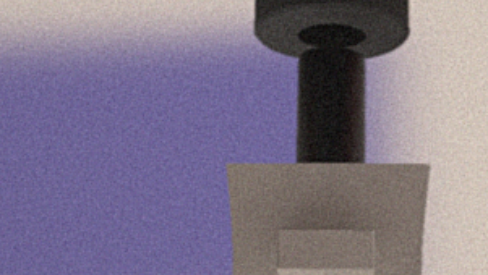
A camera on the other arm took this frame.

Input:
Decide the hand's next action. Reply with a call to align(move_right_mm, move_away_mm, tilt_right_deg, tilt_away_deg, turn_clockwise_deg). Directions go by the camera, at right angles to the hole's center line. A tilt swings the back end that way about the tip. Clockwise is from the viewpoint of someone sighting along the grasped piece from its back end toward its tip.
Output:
align(0.0, 0.0, 0, 0, 0)
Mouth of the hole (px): x=331, y=36
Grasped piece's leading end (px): x=331, y=57
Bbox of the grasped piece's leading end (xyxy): [299, 46, 363, 68]
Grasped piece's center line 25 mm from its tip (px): x=329, y=249
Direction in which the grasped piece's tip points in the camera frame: [0.00, -0.95, 0.31]
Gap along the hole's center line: 3.0 mm
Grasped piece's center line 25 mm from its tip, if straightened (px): x=329, y=249
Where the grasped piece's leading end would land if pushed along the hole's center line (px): x=331, y=36
